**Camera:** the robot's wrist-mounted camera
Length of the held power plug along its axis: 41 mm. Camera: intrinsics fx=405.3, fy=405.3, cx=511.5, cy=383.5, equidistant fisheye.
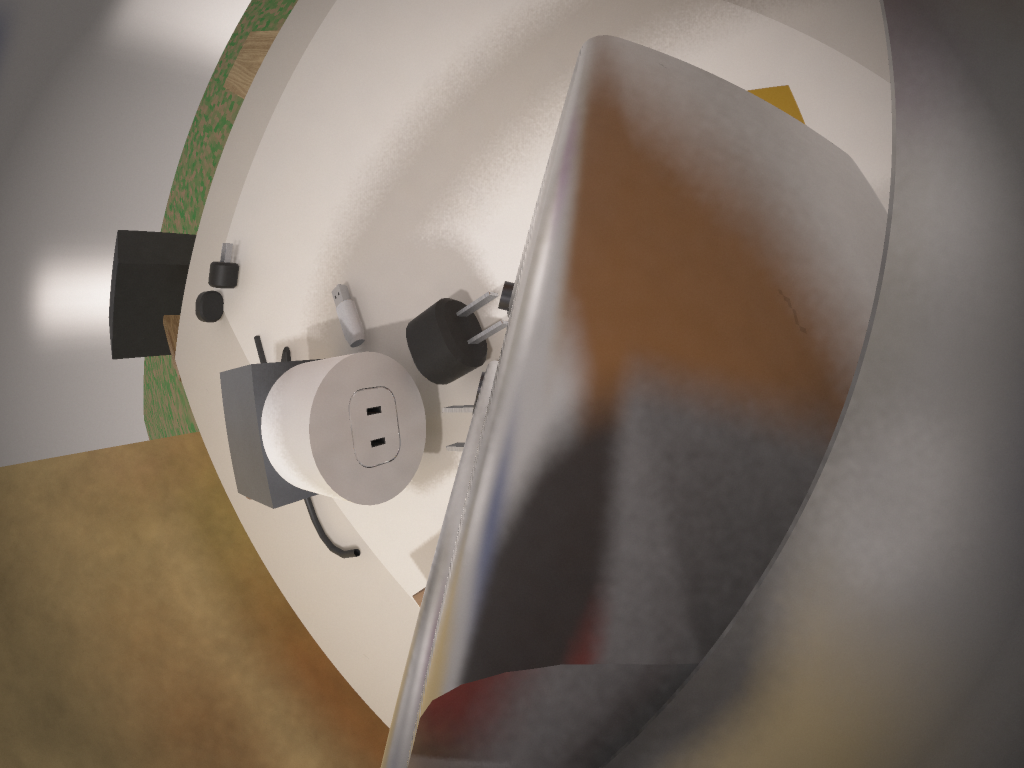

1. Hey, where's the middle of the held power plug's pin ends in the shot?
(449, 427)
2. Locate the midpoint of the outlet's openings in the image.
(376, 426)
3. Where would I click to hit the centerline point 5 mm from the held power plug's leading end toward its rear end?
(461, 428)
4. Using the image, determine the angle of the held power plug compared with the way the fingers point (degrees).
62 deg
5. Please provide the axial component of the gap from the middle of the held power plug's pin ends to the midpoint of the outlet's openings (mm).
38.2 mm
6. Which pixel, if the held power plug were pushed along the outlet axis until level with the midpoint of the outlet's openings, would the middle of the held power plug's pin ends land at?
(375, 426)
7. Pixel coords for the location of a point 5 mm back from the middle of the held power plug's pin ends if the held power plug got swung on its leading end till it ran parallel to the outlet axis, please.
(461, 427)
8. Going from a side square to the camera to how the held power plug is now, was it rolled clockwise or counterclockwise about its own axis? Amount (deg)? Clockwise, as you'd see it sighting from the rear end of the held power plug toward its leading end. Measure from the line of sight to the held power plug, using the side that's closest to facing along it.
counterclockwise, 11 deg
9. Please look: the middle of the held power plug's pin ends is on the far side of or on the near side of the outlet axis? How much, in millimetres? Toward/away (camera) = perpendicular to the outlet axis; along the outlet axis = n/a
near side, 0.1 mm
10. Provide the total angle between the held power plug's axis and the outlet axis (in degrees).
0 deg
